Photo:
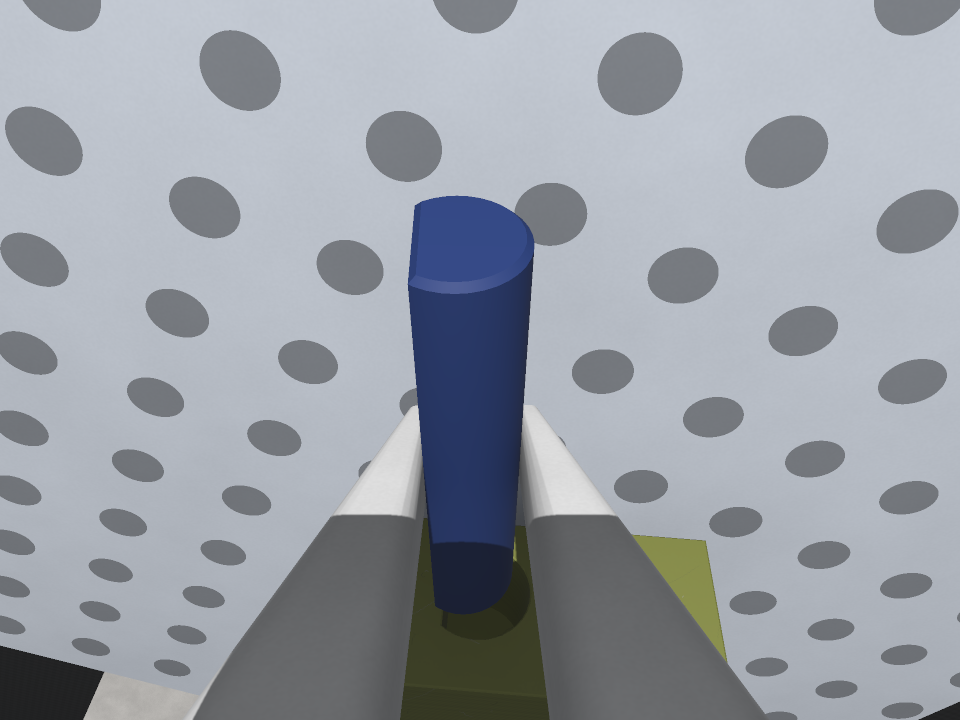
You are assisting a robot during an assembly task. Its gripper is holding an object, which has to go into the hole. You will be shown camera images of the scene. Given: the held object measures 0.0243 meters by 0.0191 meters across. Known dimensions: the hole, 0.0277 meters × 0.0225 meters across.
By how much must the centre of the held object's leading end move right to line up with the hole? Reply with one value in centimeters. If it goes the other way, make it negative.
0.4

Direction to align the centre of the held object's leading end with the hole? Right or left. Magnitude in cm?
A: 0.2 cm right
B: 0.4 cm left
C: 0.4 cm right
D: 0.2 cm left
C

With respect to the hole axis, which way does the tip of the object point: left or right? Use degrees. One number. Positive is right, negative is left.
2

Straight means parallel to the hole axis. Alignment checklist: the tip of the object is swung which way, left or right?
right

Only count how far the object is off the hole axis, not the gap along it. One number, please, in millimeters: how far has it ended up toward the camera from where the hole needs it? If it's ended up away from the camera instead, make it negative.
+3 mm

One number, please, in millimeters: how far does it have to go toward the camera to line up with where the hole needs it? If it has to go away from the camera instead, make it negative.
-3 mm

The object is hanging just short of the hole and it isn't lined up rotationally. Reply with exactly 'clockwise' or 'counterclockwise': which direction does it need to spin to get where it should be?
clockwise

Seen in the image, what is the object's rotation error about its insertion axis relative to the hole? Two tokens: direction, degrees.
anticlockwise 4

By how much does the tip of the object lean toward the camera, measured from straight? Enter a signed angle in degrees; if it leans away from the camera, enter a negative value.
-3°

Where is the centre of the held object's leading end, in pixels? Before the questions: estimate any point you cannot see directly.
(463, 570)

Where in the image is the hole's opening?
(478, 589)

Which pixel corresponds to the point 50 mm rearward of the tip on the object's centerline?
(461, 449)

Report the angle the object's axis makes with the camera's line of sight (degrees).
29 degrees

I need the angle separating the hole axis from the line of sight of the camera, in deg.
31 degrees

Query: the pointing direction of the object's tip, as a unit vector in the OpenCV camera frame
[0.00, 0.70, 0.72]

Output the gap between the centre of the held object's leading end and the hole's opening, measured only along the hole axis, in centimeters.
1.3 cm

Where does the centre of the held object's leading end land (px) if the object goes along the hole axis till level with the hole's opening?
(462, 597)

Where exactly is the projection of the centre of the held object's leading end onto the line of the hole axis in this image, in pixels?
(480, 562)
